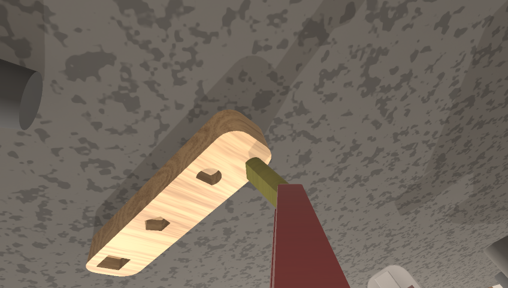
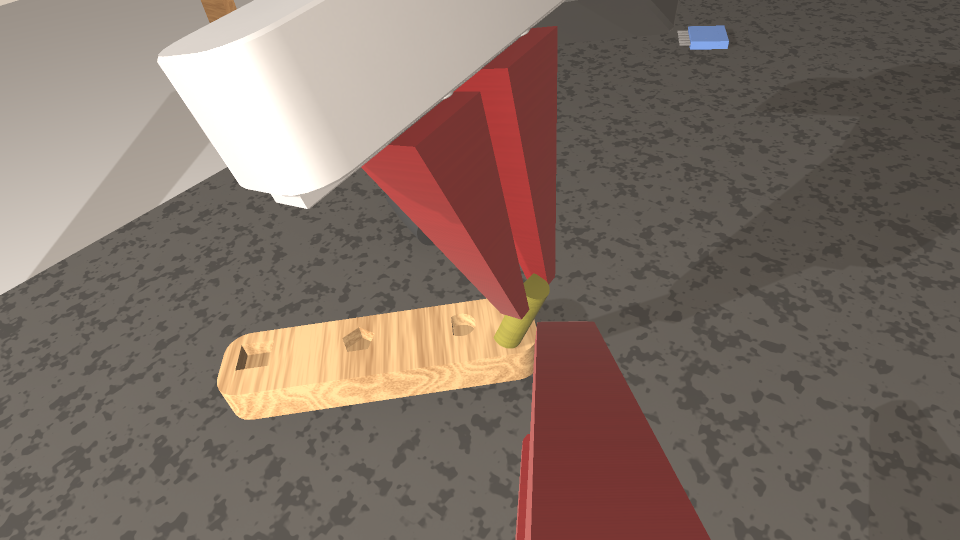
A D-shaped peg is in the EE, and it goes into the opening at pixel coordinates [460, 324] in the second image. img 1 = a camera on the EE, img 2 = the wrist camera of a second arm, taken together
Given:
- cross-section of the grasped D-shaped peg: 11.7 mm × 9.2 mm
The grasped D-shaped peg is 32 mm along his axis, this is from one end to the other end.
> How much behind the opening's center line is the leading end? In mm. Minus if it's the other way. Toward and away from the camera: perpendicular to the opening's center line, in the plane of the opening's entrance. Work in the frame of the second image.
-10.9
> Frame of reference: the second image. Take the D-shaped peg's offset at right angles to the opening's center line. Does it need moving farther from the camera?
Yes.
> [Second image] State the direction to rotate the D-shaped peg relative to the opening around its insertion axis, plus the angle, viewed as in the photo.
counterclockwise, 43°
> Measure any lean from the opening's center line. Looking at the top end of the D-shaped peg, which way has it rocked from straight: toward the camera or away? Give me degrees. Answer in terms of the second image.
Toward the camera, 8°
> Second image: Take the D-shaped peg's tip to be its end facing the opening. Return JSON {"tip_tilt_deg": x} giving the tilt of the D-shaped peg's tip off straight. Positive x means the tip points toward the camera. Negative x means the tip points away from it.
{"tip_tilt_deg": -8}
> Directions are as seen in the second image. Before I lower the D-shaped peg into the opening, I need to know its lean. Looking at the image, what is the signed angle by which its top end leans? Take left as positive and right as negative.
-20°
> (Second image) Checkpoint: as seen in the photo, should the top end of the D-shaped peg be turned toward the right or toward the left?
left
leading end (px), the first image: (251, 168)
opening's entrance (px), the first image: (209, 177)
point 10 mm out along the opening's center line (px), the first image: (211, 193)
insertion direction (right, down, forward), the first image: [-0.24, -0.63, 0.74]
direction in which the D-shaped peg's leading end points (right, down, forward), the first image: [-0.55, -0.45, 0.70]
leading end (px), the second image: (507, 335)
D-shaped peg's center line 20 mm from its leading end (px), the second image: (523, 305)
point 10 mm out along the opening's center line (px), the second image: (457, 307)
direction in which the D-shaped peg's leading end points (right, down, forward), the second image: [-0.26, 0.63, 0.73]
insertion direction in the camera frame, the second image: [0.09, 0.73, 0.68]
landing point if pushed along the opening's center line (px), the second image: (507, 339)
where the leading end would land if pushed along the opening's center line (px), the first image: (250, 164)
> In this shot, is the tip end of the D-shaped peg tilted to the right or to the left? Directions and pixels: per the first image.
It's tilted to the left.
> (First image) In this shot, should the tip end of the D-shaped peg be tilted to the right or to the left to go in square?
It should be tilted to the right.
